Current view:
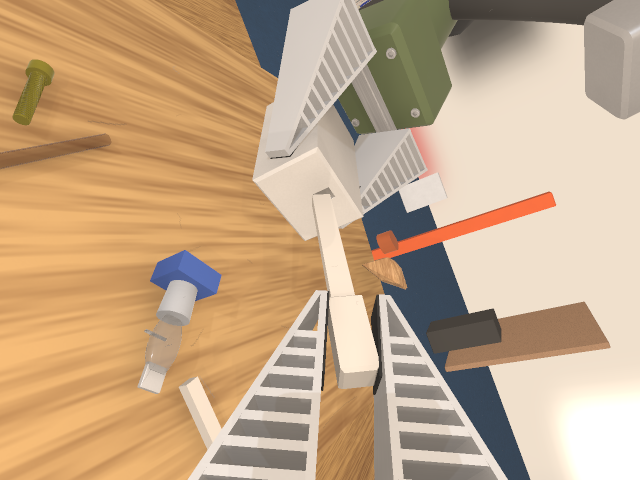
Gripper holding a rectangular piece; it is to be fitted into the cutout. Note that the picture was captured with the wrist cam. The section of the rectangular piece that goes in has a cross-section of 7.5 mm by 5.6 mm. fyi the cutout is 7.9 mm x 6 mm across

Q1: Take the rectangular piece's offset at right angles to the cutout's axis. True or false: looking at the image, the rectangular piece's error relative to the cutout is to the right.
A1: False
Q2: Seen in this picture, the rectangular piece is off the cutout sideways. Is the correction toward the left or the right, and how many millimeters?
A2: Toward the right, 1.4 mm
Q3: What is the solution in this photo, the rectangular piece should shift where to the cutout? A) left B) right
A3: B
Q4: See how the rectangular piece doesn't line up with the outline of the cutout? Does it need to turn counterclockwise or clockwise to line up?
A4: counterclockwise
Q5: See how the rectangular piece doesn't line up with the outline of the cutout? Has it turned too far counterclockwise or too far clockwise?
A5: clockwise
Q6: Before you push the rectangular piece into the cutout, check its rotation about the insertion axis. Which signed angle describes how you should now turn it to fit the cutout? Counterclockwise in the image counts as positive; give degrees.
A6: +31°
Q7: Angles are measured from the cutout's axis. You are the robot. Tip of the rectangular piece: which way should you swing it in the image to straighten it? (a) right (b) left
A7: a
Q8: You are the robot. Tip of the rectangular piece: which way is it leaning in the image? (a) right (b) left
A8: b
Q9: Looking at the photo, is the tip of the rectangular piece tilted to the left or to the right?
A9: To the left.
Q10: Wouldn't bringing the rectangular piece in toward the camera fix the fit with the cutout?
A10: No
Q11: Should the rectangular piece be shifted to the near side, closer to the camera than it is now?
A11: No
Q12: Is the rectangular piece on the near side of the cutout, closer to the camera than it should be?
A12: Yes
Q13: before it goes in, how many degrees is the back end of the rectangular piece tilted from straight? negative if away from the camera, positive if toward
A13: +3°
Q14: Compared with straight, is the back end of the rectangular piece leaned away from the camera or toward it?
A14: Toward the camera
